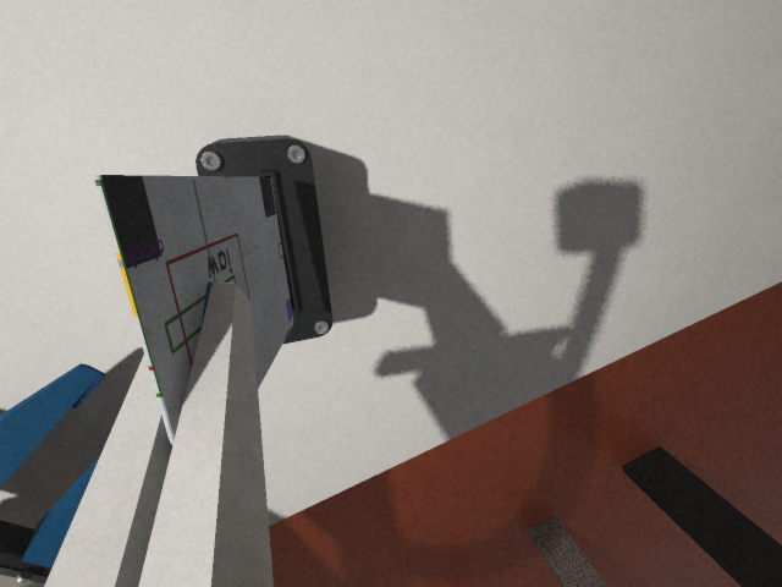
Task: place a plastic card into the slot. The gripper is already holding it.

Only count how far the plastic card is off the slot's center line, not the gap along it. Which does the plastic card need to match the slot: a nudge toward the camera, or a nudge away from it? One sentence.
It needs a nudge away from the camera.
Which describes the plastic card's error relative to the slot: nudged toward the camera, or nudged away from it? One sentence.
It's nudged toward the camera.
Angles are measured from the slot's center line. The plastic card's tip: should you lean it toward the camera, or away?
toward
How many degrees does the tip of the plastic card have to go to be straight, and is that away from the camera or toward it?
8°, toward the camera
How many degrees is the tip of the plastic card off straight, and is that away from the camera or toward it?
8°, away from the camera
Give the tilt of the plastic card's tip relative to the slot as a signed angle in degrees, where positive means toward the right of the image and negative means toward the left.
+14°
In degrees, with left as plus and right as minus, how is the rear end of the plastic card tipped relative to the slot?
+14°
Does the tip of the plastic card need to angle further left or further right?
Further left
